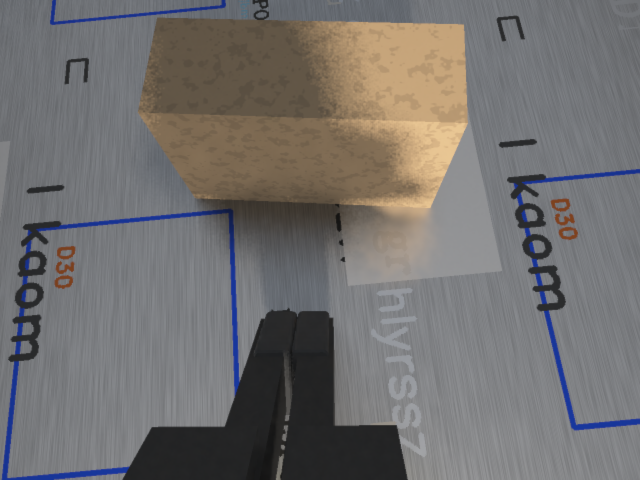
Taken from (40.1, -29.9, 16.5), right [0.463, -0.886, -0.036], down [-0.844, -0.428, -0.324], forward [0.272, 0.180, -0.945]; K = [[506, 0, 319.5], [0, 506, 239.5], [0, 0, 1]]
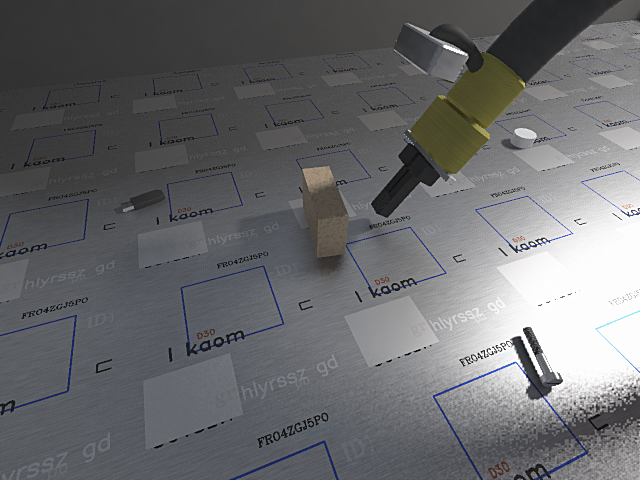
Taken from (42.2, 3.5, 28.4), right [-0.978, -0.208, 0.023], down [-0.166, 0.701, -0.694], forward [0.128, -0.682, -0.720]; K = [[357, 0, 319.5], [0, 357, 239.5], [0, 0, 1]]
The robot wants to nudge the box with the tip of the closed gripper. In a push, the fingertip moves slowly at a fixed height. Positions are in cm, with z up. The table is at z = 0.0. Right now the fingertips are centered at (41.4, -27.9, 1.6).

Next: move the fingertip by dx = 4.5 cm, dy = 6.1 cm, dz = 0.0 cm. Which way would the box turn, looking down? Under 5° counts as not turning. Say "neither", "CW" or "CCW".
CW

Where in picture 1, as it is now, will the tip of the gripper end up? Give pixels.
(204, 137)

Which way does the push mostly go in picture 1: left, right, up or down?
up

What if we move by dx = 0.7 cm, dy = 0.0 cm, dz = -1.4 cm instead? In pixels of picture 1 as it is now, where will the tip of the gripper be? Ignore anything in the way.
(312, 324)
